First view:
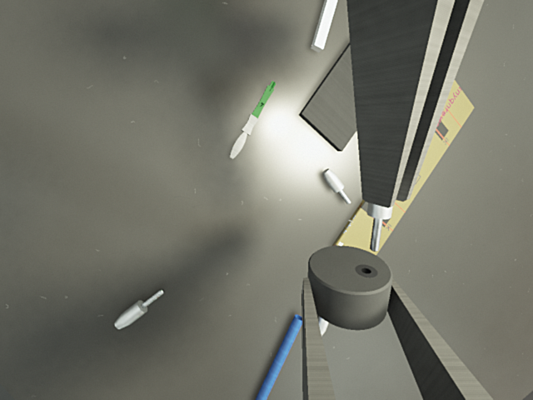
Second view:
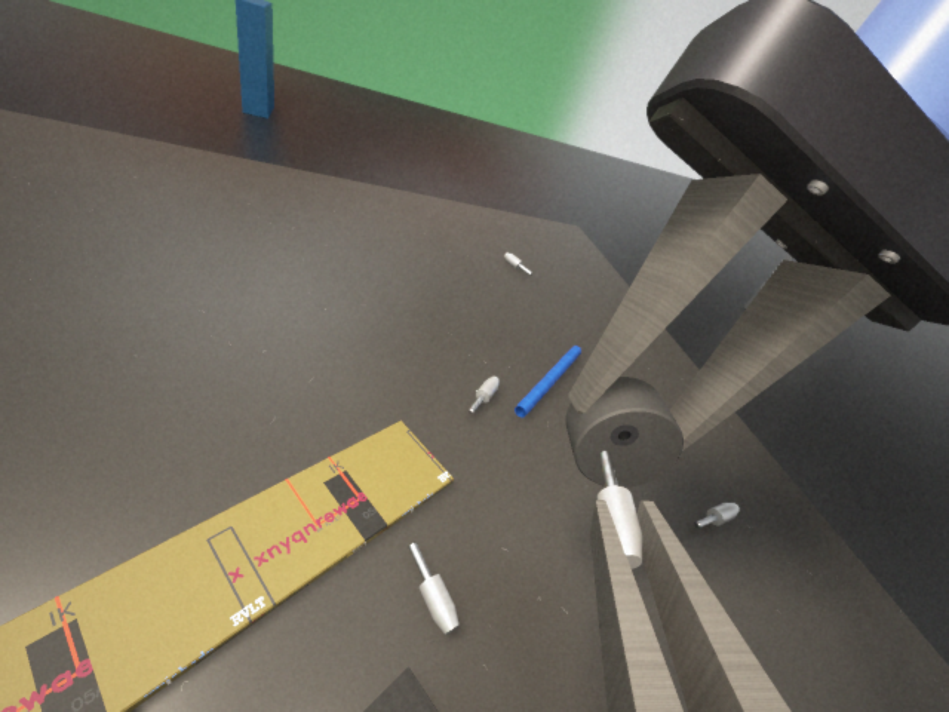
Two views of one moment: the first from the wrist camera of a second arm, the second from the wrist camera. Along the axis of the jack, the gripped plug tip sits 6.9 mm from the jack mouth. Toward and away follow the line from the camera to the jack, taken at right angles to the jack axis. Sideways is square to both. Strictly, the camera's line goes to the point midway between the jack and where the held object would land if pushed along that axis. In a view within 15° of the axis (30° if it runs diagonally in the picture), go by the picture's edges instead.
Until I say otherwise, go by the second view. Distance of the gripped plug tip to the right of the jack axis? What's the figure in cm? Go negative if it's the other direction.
-0.85

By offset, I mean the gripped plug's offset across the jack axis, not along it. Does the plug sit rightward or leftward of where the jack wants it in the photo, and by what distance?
Leftward, 8.5 mm

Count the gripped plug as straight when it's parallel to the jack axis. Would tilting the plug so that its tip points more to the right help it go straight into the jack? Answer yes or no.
no

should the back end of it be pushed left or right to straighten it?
right
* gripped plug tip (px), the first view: (373, 250)
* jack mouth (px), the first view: (366, 270)
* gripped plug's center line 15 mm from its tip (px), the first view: (377, 221)
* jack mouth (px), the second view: (624, 435)
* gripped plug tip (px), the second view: (604, 454)
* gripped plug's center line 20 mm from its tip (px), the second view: (615, 502)
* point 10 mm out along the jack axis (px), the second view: (633, 455)
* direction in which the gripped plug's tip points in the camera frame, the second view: [0.10, -0.54, 0.84]
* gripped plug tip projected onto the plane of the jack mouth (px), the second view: (599, 440)
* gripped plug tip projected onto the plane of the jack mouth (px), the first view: (372, 262)

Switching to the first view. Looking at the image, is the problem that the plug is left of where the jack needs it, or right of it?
It's right of it.

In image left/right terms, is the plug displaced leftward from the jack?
No
